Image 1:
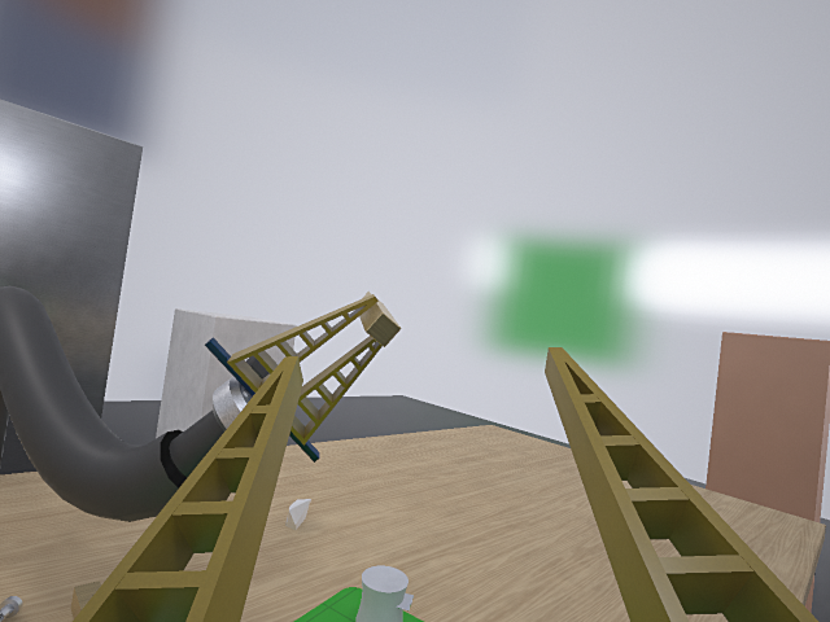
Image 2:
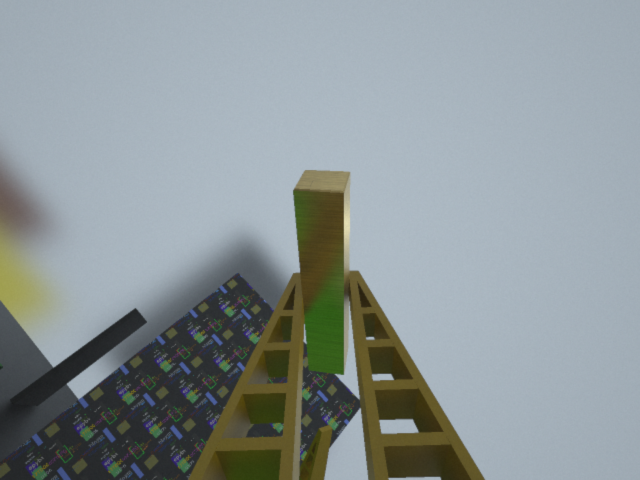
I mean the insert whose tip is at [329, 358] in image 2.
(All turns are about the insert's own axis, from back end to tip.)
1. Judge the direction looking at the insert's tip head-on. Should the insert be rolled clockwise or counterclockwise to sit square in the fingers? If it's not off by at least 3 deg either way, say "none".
Clockwise

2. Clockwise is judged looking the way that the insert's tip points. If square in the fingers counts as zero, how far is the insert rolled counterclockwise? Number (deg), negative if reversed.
-11

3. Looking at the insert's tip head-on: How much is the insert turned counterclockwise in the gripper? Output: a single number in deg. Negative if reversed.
11

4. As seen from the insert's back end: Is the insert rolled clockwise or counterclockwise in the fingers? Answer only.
Clockwise
